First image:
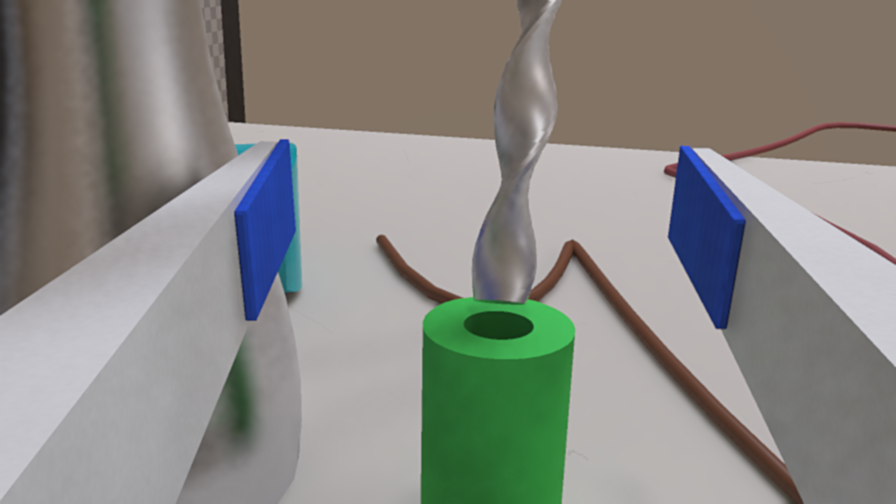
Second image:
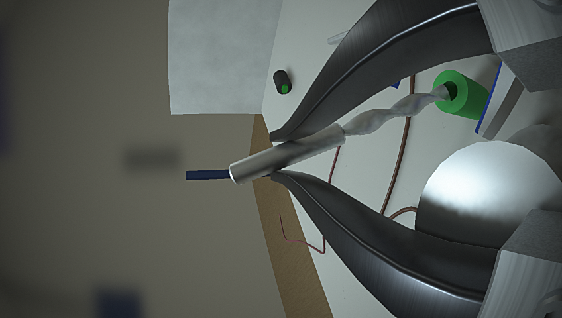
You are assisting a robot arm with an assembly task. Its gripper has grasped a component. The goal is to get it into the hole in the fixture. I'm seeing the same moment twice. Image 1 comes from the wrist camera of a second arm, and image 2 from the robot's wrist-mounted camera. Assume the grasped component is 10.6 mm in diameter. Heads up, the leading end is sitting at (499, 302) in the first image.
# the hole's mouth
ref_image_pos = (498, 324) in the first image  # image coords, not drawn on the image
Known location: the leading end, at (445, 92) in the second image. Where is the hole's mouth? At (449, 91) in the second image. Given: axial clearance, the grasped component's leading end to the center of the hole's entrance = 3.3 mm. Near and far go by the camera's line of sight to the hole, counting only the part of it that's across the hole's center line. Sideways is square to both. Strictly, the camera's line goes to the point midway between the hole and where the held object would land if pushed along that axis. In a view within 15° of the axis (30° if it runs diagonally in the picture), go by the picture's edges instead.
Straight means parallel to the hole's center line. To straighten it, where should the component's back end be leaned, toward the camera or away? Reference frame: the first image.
It should be leaned toward the camera.
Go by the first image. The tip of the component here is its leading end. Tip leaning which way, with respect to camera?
Toward the camera.
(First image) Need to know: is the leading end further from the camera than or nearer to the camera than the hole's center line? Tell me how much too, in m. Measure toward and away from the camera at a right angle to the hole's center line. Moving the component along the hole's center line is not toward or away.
further, 0.001 m
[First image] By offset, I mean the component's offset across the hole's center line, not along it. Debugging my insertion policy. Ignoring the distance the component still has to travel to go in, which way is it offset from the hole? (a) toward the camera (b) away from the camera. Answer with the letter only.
b
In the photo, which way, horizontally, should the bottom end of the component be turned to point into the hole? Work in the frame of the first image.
Right
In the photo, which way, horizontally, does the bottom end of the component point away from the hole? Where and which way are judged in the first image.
Left
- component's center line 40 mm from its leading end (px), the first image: (531, 67)
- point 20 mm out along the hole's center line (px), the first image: (504, 205)
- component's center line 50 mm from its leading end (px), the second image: (370, 121)
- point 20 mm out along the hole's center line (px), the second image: (430, 84)
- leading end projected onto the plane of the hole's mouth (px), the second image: (448, 93)
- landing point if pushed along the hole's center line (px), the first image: (498, 321)
